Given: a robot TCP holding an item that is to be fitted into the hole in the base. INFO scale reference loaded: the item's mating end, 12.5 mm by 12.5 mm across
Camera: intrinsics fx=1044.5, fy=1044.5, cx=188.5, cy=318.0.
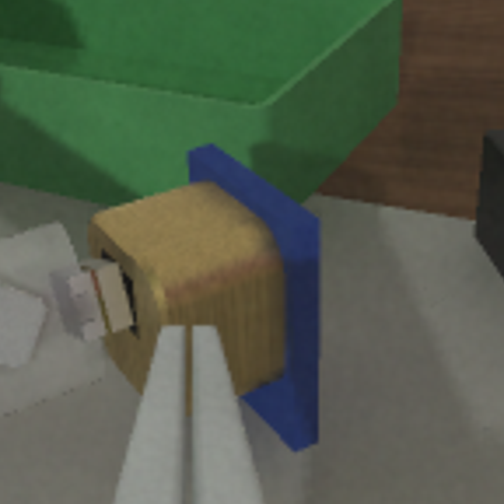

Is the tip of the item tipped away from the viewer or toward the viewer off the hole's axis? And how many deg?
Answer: 0 degrees
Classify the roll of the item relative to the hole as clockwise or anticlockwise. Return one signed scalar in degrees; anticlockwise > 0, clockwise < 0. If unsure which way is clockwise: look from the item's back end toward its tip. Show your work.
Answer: Across its tip, its midline runs from (107, 260) to (122, 318)
Matched to the hole, that would run from (111, 264) to (118, 315)
So it's rolled about 22° anticlockwise
Answer: 22
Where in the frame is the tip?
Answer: (115, 290)
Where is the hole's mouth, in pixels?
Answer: (119, 293)
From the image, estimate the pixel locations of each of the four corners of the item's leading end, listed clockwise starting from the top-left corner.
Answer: (96, 258), (118, 263), (133, 322), (112, 314)
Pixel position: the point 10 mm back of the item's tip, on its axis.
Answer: (67, 306)
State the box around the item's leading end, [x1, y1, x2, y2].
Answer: [96, 258, 133, 322]
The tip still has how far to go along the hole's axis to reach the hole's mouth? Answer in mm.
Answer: 1.2 mm
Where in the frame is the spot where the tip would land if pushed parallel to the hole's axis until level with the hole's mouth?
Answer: (120, 288)
